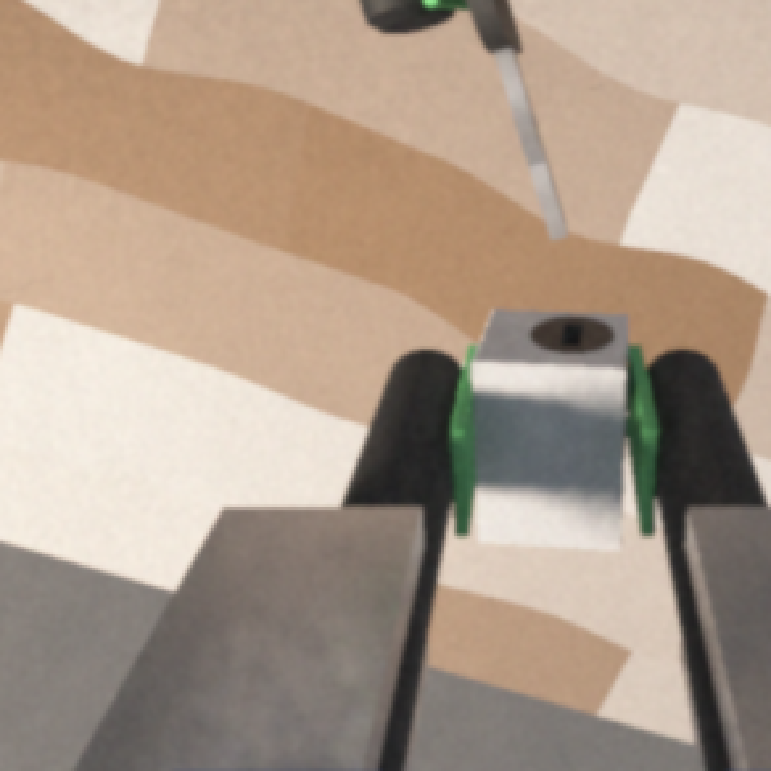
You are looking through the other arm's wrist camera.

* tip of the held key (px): [560, 237]
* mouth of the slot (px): [572, 334]
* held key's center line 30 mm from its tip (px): [505, 55]
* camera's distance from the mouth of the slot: 15.4 cm
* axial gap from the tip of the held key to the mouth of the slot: 1.61 cm
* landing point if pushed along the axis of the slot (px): [560, 329]
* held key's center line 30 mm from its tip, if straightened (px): [559, 48]
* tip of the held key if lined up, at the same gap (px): [572, 241]

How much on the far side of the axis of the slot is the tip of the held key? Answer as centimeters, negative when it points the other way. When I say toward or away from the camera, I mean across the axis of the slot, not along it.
0.19

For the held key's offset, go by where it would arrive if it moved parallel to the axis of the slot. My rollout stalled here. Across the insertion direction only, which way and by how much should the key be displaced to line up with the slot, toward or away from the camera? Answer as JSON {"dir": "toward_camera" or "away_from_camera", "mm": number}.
{"dir": "toward_camera", "mm": 1.9}

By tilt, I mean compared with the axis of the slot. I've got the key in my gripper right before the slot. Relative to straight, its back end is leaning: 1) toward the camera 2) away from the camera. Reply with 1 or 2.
2

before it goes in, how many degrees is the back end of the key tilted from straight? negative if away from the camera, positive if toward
-16°
